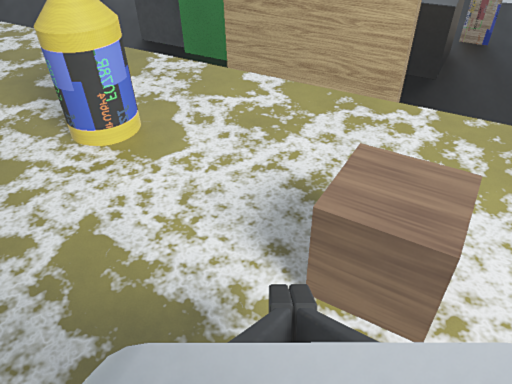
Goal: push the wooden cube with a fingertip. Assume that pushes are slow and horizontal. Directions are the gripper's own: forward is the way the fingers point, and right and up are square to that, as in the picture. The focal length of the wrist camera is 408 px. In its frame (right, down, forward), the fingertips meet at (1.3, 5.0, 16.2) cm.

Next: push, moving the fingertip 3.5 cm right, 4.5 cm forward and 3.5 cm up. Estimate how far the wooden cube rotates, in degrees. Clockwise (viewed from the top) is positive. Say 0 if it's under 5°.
24

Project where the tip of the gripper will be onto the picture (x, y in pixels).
(351, 219)

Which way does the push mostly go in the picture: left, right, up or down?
up

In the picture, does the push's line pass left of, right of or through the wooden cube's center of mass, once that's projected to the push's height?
Left of it
